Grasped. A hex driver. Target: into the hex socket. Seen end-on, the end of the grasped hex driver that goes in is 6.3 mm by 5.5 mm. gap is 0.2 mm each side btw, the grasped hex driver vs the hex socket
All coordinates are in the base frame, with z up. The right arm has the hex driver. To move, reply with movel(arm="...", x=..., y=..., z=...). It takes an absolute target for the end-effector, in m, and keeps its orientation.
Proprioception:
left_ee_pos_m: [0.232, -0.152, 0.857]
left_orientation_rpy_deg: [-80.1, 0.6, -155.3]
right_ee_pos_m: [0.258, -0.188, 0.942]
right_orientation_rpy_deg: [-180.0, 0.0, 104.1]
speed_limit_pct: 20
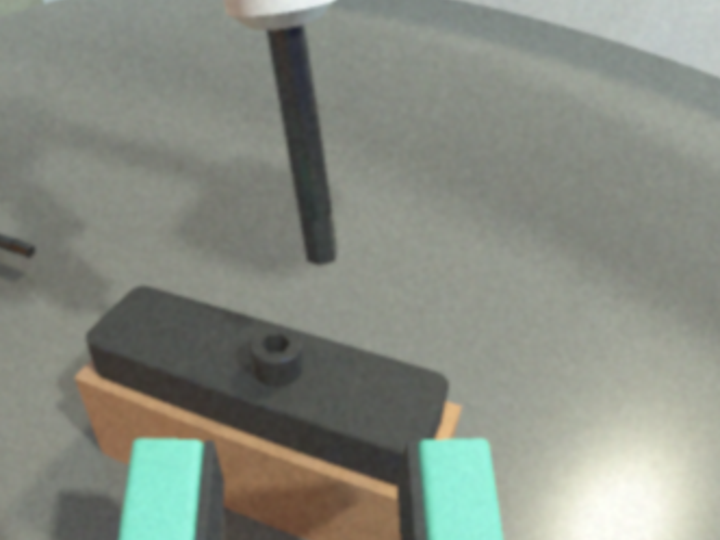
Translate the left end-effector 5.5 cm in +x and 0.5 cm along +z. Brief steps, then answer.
Now at [0.232, -0.152, 0.857]
Move by [0.055, 0.000, 0.005]
x: 0.232 + 0.055 = 0.287
y: -0.152 + 0.000 = -0.152
z: 0.857 + 0.005 = 0.862
So: movel(arm="left", x=0.287, y=-0.152, z=0.862)

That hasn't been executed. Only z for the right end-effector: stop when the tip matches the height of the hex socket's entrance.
movel(arm="right", x=0.258, y=-0.188, z=0.918)
